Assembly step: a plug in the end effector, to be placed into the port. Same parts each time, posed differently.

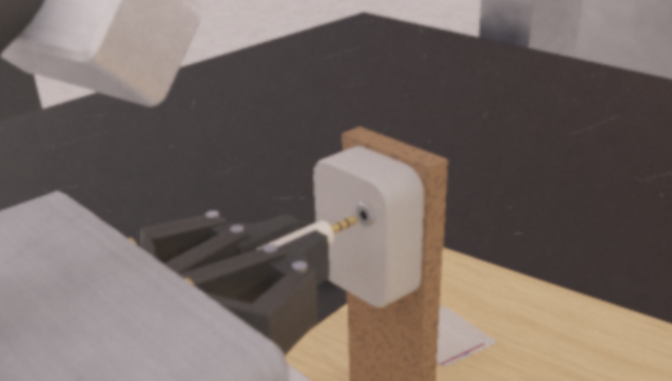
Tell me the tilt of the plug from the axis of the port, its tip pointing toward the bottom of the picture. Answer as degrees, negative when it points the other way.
0
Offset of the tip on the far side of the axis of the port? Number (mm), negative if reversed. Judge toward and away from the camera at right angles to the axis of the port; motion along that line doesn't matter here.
0.0
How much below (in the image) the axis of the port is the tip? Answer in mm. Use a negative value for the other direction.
0.0
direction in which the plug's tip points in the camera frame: [0.79, -0.40, 0.46]

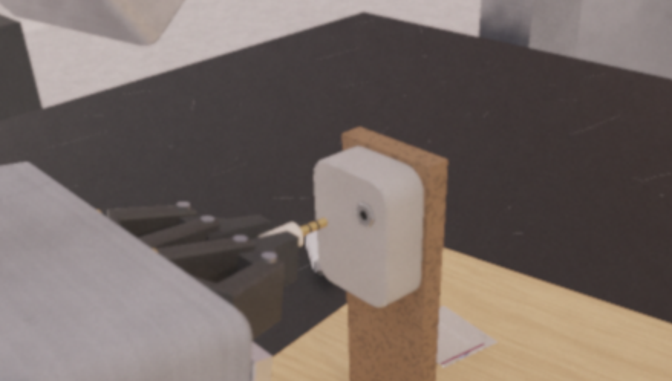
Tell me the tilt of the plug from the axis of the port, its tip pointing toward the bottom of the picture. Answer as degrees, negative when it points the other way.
0
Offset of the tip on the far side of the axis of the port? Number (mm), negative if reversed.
0.9
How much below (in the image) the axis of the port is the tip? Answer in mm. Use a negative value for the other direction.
-3.6
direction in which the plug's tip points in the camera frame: [0.79, -0.40, 0.47]

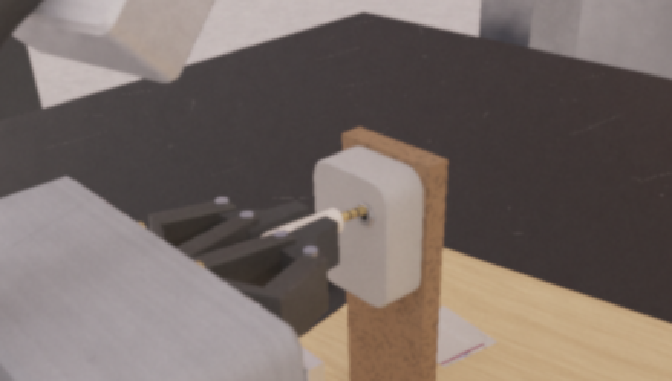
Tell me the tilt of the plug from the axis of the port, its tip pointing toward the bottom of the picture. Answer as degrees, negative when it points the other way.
2
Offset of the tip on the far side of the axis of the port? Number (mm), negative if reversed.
-2.5
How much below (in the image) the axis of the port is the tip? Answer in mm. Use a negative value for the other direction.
-1.9
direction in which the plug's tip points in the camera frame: [0.79, -0.36, 0.49]

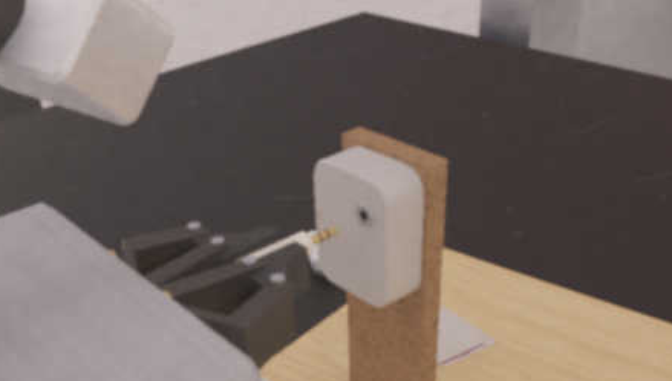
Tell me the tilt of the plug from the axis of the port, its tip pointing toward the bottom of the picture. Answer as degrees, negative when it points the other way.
0
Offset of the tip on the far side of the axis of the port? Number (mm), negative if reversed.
6.7
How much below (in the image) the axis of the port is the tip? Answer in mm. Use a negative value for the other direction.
0.7
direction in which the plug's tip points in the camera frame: [0.79, -0.41, 0.46]

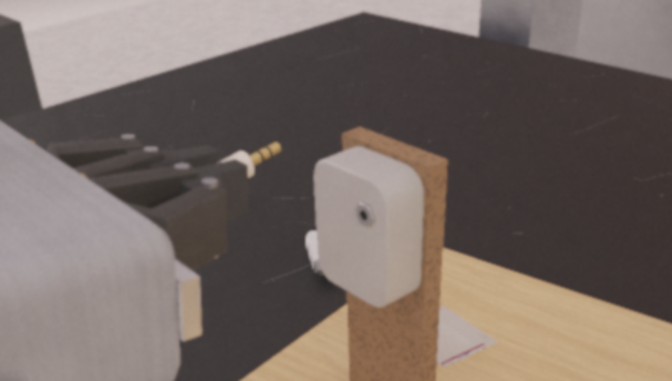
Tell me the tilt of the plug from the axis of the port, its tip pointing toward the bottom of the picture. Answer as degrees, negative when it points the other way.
-6
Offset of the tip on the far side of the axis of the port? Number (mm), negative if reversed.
-4.0
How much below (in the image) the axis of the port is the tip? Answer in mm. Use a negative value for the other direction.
-33.4
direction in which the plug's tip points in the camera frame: [0.77, -0.50, 0.39]

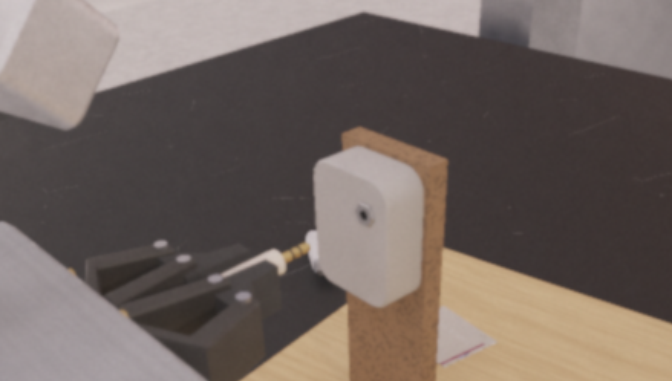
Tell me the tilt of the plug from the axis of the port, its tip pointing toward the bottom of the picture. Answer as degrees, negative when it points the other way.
-2
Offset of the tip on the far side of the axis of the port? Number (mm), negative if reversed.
1.3
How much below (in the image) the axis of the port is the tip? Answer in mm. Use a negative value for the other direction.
1.9
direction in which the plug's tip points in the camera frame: [0.78, -0.43, 0.46]
